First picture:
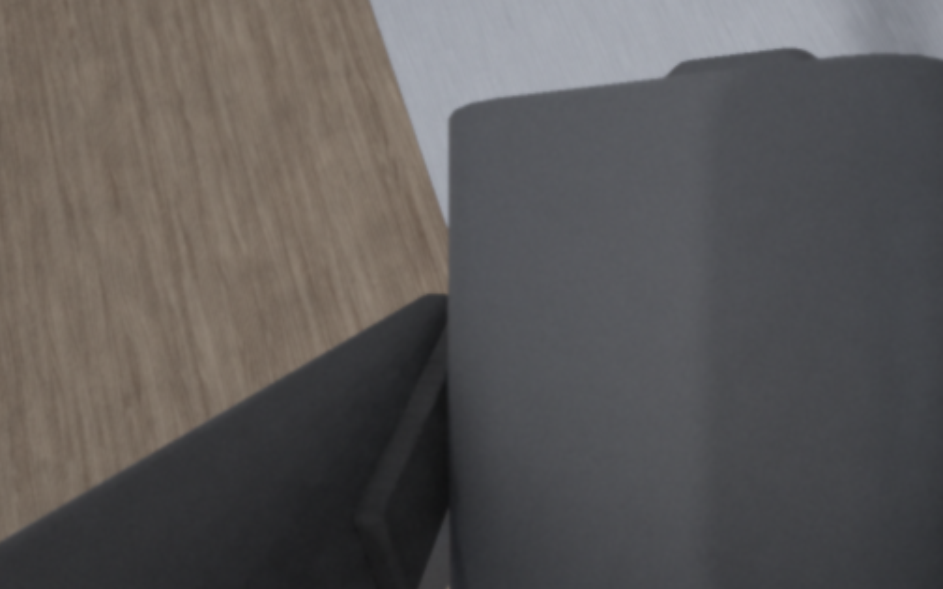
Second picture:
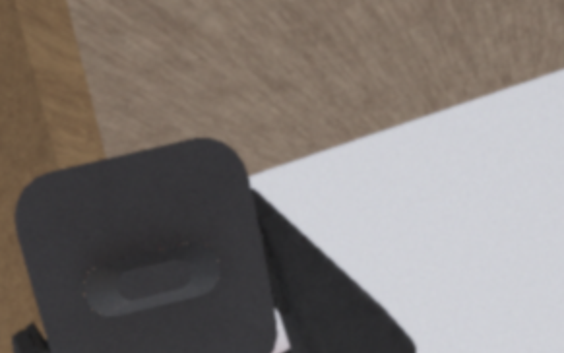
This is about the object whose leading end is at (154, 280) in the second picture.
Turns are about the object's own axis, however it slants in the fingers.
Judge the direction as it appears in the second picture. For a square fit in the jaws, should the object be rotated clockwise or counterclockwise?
Counterclockwise
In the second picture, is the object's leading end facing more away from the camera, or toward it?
Toward
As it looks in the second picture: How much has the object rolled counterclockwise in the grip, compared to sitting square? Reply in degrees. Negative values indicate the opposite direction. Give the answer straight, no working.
-17
